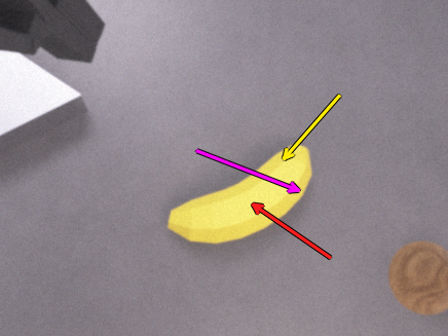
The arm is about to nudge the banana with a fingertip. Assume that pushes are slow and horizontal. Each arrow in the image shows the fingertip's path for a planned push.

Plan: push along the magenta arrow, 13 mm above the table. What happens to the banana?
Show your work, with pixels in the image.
The push goes from (197, 151) to (298, 190).
In the image, it goes mostly right.
The center of mass is at (248, 200).
The push's line passes above the center of mass.
Pushing right, above the center of mass, turns it clockwise.
Answer: It slides, and turns clockwise by about 35° (seen from above).
